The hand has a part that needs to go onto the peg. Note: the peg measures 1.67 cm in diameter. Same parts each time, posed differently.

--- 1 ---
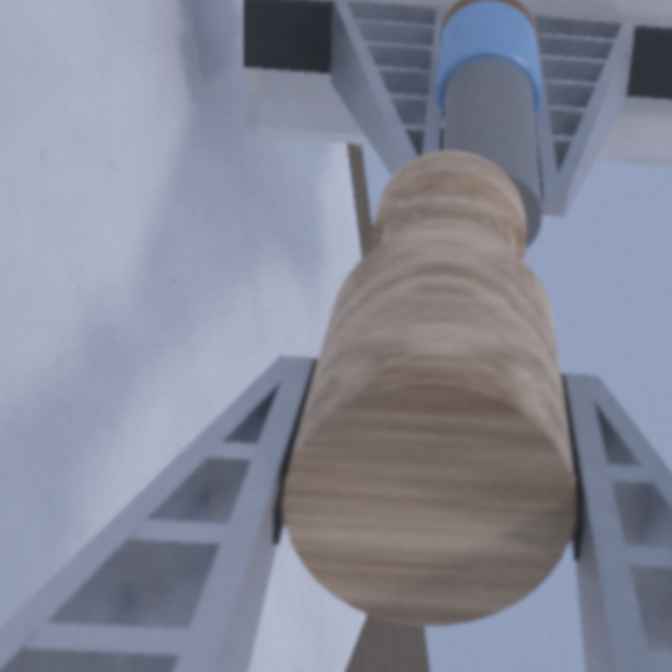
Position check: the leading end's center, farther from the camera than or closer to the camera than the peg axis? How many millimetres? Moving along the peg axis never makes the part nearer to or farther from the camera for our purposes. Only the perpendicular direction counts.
0.6 mm closer
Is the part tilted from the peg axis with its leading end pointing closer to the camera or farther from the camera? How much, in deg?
10 degrees farther
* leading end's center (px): (450, 220)

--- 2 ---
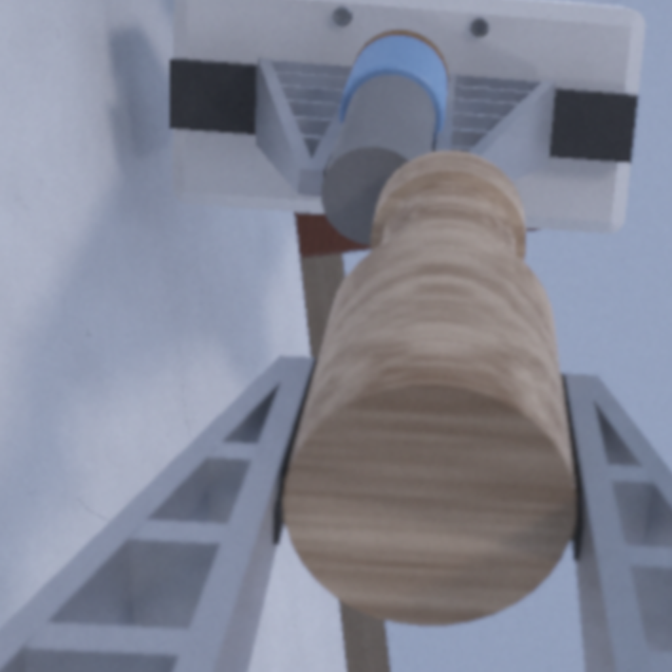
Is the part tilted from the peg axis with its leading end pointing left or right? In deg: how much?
0 degrees
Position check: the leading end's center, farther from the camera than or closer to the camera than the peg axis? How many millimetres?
1.2 mm farther
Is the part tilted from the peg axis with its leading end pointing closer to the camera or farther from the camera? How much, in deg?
0 degrees
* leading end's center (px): (450, 220)

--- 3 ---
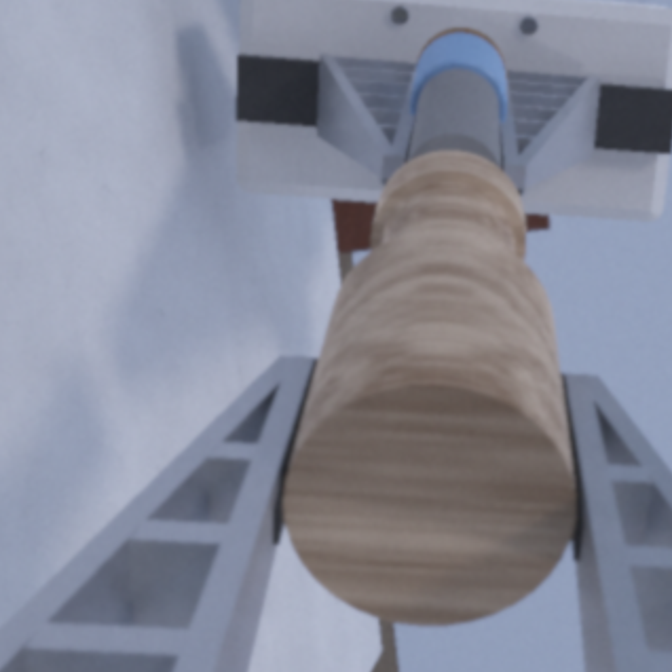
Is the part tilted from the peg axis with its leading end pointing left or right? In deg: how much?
0 degrees
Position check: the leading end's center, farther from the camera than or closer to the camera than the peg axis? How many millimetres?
0.0 mm
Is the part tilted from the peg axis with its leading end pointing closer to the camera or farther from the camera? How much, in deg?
0 degrees
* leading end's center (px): (450, 220)

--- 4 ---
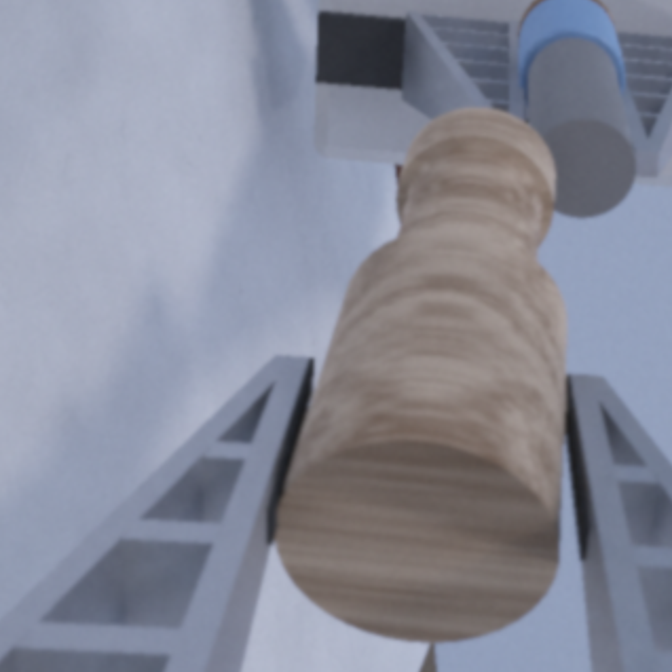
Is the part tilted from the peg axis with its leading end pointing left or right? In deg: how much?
3 degrees right
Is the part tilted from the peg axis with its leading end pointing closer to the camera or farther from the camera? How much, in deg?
6 degrees closer
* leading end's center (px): (479, 175)
